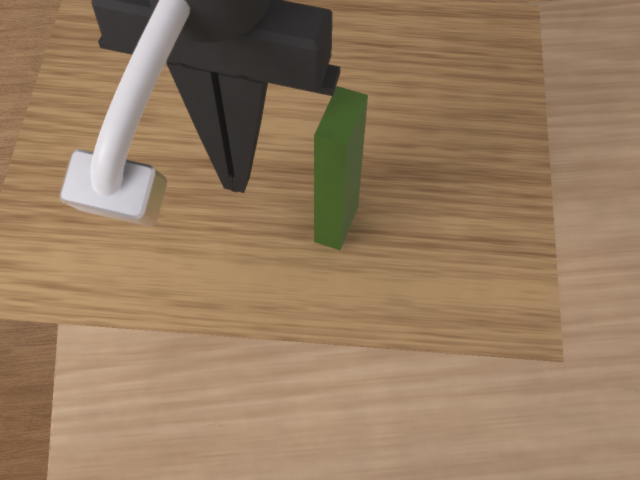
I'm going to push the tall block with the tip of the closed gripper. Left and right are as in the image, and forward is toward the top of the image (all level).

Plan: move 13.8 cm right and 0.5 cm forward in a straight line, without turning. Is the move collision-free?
No
